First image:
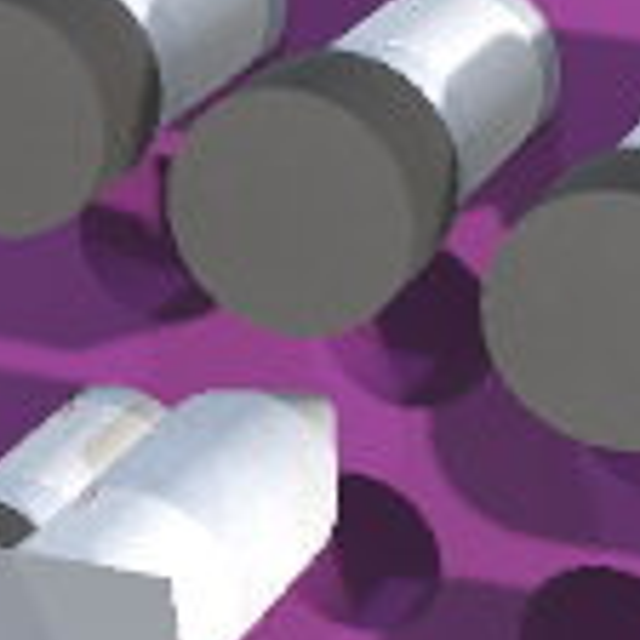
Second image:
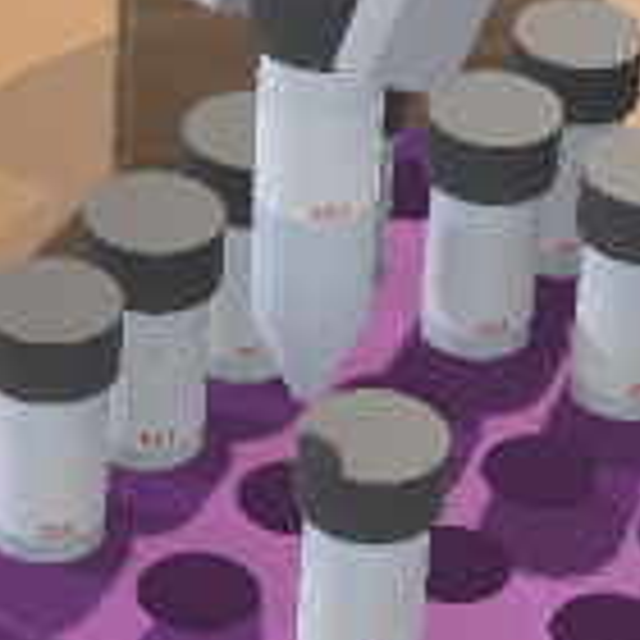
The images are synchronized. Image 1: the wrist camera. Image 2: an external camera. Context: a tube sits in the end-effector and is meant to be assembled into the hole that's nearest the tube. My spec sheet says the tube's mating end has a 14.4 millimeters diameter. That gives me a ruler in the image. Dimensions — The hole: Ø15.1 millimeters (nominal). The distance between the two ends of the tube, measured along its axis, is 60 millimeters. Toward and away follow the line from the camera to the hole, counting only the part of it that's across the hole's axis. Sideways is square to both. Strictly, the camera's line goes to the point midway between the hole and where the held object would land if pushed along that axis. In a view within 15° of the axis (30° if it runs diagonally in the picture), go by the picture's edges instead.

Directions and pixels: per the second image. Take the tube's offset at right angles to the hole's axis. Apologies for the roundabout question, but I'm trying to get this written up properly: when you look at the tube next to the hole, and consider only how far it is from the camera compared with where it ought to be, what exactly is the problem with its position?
It's too close to the camera
